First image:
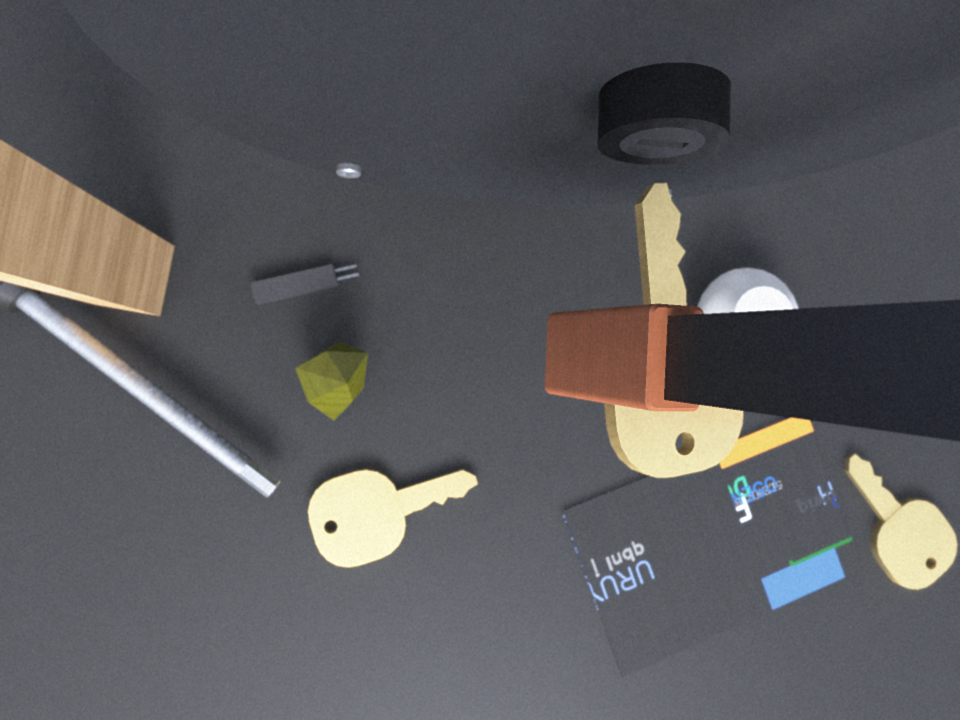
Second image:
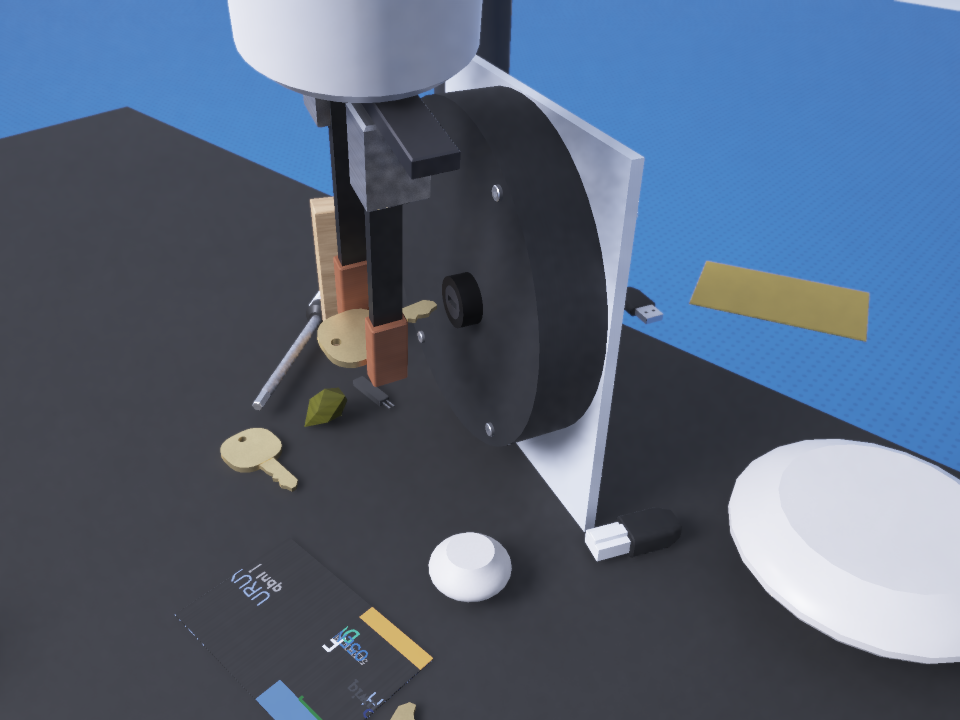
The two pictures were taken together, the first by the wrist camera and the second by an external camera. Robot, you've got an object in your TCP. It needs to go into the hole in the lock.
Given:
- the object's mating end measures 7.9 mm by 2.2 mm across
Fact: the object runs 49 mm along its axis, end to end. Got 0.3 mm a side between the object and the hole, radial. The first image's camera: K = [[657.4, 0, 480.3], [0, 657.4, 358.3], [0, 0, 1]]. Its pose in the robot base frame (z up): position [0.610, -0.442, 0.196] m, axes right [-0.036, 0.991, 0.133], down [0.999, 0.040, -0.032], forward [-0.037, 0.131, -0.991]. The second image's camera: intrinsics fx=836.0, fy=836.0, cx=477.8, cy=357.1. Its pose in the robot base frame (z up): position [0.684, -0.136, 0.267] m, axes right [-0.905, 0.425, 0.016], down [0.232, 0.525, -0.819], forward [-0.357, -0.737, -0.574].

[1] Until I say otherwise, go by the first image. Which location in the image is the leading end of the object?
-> (656, 184)
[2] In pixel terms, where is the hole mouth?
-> (661, 143)
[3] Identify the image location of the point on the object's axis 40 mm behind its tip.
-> (677, 420)
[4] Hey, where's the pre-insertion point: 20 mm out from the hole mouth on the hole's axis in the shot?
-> (658, 261)
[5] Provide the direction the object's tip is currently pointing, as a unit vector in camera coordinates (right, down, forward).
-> [-0.10, -0.99, -0.06]
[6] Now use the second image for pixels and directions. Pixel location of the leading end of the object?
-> (435, 305)
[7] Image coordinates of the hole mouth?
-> (452, 302)
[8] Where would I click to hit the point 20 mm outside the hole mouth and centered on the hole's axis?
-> (405, 312)
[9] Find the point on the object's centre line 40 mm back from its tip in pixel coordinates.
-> (345, 341)
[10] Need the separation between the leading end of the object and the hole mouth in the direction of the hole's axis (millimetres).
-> 7 mm
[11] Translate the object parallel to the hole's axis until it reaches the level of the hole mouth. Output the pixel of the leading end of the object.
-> (451, 301)
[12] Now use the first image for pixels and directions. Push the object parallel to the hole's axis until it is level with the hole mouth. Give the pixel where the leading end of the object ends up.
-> (657, 143)
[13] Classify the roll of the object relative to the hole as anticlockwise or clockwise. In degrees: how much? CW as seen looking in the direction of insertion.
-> clockwise, 13°
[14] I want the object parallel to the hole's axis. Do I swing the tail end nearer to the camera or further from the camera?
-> nearer
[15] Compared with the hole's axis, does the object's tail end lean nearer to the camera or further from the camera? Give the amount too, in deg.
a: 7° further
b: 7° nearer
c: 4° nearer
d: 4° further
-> a
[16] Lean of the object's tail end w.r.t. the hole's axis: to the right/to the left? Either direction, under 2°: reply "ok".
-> right
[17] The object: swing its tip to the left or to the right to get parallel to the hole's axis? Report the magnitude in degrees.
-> right, 6°
